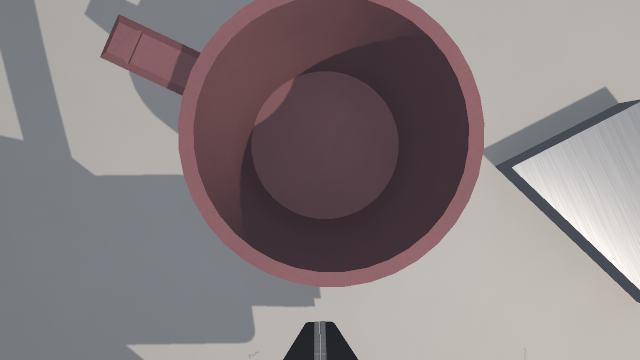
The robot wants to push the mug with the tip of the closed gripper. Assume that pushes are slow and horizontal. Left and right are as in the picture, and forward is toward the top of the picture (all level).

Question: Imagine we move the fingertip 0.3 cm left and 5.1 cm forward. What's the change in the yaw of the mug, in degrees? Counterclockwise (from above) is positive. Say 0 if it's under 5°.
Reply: 0
